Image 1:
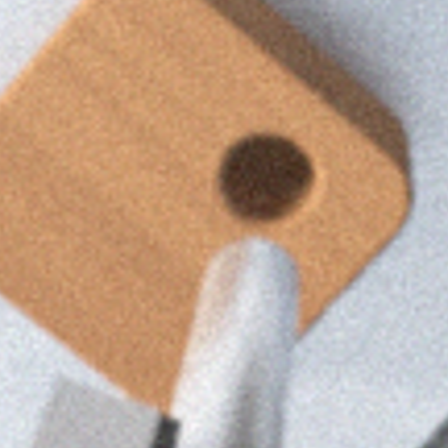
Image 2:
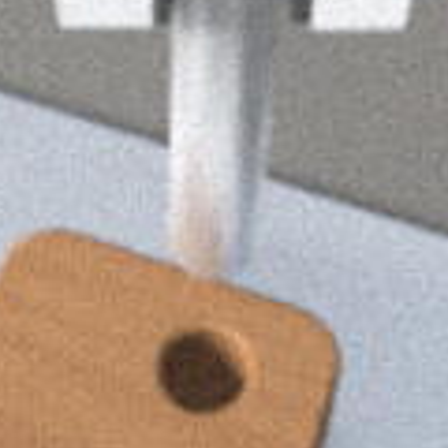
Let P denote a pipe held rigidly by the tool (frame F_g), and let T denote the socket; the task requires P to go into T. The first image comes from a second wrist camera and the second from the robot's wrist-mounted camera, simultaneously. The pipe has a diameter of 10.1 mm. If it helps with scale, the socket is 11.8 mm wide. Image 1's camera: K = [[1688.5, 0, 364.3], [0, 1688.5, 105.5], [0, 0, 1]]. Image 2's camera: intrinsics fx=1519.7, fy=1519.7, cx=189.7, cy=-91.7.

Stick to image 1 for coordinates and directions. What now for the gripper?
It's lined up and straight, so push it straight in.
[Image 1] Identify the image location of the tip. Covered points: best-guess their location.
[253, 283]
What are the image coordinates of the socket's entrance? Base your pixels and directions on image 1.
[269, 180]
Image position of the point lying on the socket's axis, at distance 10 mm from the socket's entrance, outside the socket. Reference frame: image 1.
[265, 205]
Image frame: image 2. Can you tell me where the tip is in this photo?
[213, 240]
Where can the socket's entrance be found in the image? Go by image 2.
[205, 367]
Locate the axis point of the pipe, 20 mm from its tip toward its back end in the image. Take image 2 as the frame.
[219, 150]
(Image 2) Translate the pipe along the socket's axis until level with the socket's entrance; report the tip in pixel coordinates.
[207, 367]
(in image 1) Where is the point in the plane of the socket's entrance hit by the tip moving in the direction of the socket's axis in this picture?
[271, 181]
